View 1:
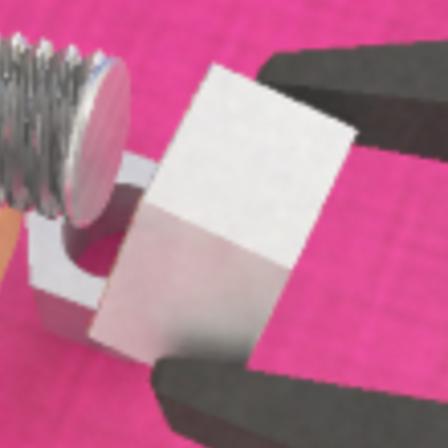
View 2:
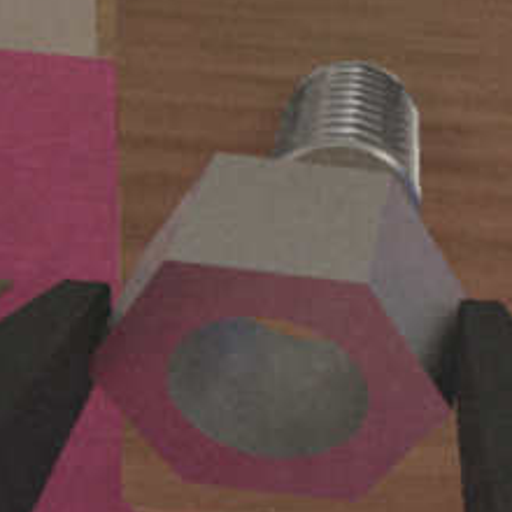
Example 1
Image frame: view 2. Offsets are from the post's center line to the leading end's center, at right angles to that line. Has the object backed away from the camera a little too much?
Yes

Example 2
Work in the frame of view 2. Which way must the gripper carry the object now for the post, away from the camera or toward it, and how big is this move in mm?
Toward the camera, 4.4 mm.

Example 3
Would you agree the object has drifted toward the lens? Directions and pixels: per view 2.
No

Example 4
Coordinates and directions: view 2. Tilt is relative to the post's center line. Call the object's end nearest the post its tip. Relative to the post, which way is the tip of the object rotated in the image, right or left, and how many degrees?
Right, 5 degrees

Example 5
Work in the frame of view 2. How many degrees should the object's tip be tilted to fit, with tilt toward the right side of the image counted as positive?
-5°

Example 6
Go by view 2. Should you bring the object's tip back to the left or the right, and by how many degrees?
The left, 5°

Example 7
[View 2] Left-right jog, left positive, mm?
-2.9 mm

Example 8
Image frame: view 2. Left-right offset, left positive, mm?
2.9 mm

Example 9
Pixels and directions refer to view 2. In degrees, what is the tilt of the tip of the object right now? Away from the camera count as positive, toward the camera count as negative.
-14°
